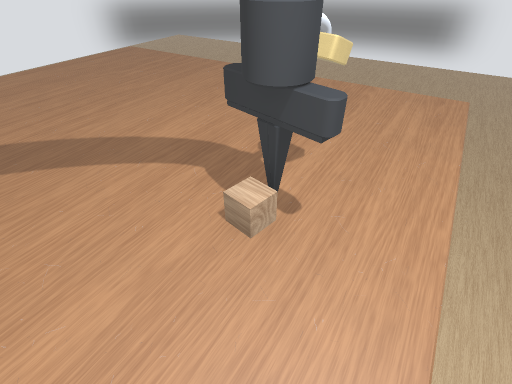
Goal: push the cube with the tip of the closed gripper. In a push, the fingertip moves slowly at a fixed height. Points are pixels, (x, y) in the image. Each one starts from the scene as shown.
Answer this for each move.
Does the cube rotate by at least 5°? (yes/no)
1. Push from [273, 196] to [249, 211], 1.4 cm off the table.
no
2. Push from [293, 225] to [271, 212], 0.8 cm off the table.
yes
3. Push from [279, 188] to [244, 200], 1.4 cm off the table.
yes
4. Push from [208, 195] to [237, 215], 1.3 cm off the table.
yes
